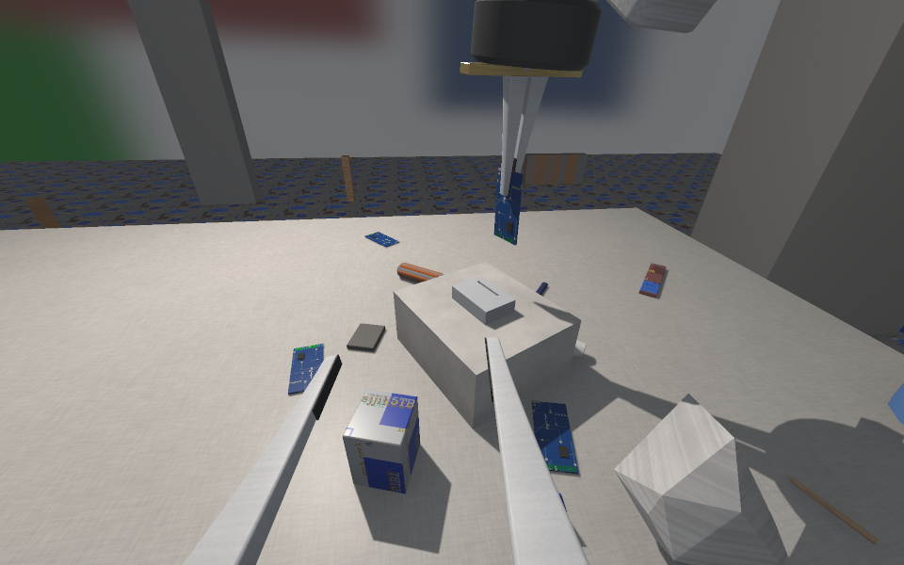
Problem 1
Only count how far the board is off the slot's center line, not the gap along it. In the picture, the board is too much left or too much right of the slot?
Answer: Too much right
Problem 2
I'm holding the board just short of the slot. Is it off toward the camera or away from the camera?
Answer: It's off away from the camera.
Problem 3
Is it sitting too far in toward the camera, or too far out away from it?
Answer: Too far out away from it
